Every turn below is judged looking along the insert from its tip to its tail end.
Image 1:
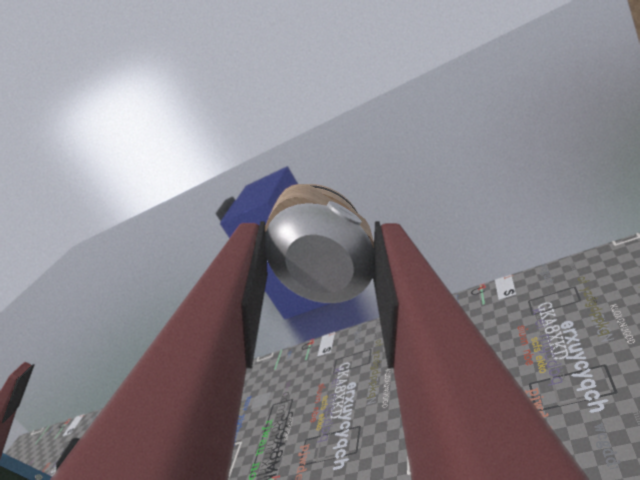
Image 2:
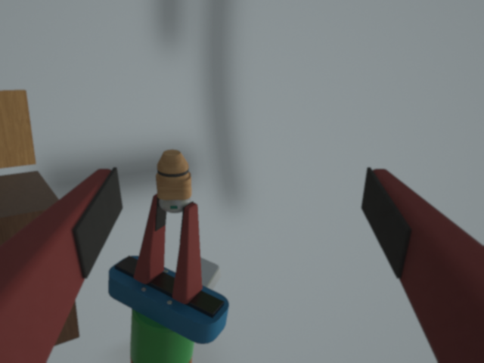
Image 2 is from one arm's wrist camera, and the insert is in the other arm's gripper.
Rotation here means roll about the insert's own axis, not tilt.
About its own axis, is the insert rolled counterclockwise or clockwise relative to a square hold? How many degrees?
31° counterclockwise
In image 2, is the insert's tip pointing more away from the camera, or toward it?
Toward
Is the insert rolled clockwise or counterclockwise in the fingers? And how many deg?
31° counterclockwise
